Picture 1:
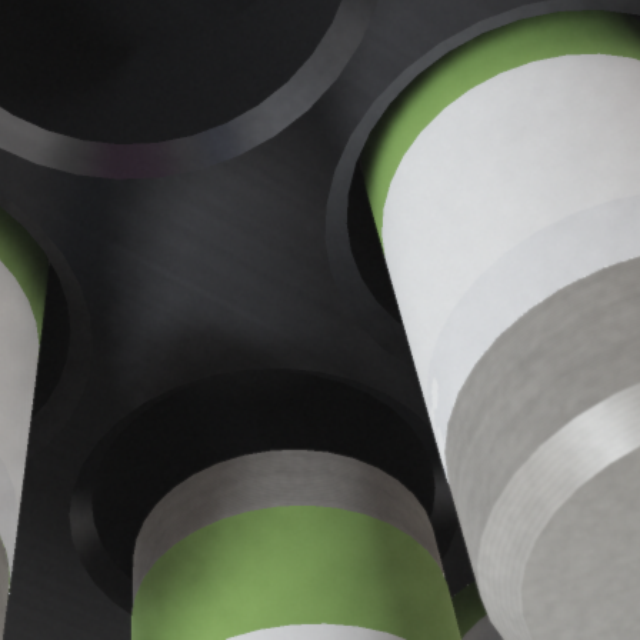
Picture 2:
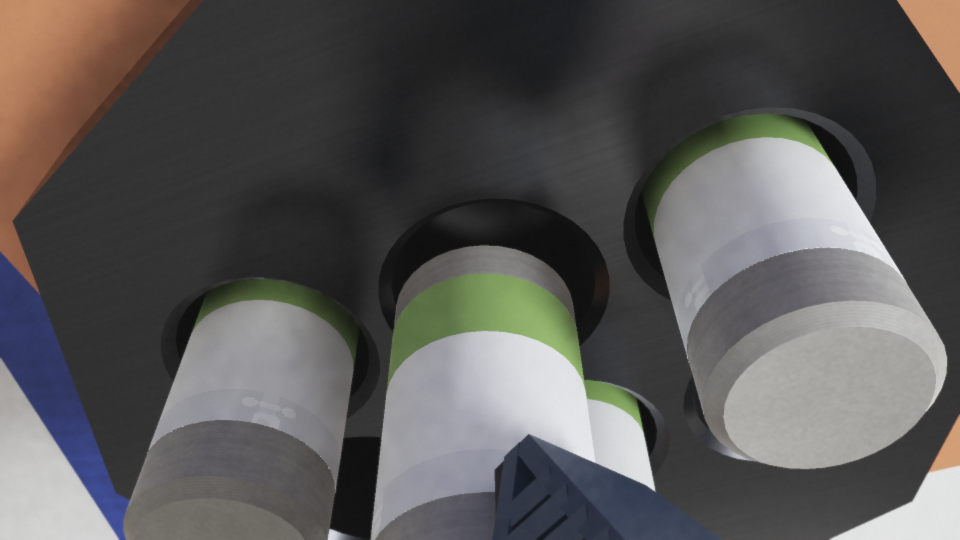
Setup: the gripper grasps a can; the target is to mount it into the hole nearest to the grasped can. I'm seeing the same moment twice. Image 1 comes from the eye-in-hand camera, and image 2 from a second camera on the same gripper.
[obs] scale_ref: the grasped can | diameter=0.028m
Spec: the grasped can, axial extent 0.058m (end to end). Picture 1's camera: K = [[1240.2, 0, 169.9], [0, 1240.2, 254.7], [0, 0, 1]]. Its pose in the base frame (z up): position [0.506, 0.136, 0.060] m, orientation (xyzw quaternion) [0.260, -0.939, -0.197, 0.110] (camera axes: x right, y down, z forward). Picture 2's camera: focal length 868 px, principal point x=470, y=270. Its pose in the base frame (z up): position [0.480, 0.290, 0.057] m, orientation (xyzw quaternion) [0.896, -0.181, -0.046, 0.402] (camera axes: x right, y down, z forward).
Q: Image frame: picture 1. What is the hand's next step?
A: It's lined up and straight, so guide it straight in.

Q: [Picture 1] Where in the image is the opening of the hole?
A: x=264, y=520

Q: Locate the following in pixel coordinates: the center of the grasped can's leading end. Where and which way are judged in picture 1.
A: x=282, y=545

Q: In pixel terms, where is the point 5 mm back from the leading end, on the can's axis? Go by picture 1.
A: x=286, y=586

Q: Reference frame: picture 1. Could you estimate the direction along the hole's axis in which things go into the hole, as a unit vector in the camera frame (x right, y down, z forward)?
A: [-0.01, -0.56, 0.83]

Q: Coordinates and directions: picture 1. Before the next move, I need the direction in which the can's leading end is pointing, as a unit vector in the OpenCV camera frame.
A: [-0.01, -0.56, 0.83]

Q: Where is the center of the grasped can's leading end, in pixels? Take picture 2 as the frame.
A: x=484, y=308

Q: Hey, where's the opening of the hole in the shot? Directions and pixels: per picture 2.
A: x=493, y=294

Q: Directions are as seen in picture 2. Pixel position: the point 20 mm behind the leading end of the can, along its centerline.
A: x=485, y=401

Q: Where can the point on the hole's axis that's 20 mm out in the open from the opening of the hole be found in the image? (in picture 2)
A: x=496, y=384

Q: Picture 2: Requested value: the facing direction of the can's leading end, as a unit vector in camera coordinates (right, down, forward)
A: [0.00, -0.62, 0.78]

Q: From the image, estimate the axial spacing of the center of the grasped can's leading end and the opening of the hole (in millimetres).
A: 2

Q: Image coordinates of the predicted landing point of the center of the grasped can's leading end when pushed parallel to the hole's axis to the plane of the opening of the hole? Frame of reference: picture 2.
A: x=484, y=298

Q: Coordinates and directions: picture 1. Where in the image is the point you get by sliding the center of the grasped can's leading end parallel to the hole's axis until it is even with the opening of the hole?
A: x=279, y=526
